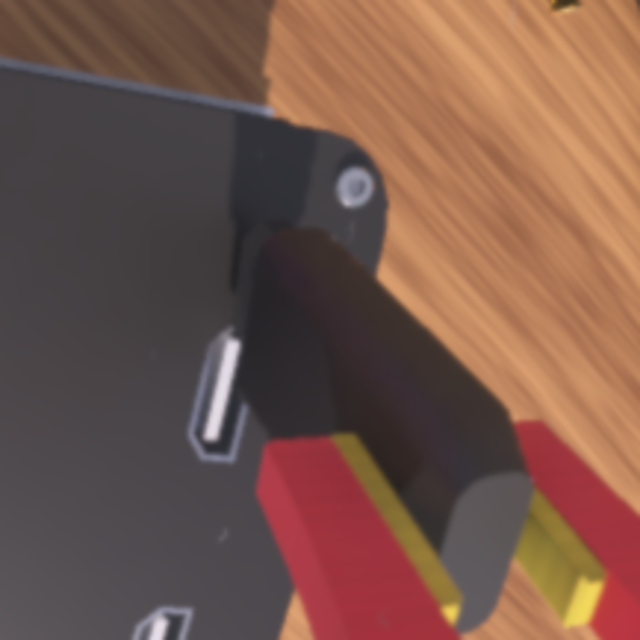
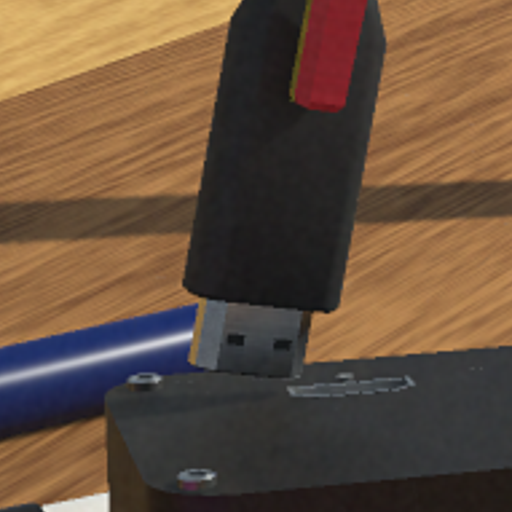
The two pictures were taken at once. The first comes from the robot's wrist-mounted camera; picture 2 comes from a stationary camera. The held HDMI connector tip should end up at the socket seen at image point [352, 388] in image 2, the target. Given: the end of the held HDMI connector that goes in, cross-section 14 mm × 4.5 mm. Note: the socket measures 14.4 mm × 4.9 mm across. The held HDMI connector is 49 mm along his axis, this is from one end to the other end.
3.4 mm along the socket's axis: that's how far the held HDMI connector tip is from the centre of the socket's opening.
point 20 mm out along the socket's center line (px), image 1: [291, 452]
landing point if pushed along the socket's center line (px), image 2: [247, 398]
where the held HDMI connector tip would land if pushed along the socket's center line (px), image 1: [245, 275]
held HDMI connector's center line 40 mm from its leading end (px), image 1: [423, 491]

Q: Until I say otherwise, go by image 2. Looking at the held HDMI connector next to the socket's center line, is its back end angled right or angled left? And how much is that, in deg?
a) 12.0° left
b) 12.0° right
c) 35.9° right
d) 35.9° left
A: b
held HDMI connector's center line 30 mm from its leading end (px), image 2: [290, 134]
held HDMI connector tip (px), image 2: [247, 372]
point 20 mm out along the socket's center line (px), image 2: [347, 231]

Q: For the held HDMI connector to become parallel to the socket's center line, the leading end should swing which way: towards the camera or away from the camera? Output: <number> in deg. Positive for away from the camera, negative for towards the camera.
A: 4.7
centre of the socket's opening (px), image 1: [224, 392]

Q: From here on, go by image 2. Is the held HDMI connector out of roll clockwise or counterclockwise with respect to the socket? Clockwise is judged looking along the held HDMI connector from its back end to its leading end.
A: counterclockwise

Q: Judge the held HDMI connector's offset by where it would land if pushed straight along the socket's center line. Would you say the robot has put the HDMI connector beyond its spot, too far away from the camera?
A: No

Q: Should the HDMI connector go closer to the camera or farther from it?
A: Farther
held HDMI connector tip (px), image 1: [256, 281]

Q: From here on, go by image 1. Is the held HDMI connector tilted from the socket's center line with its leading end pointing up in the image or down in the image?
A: up
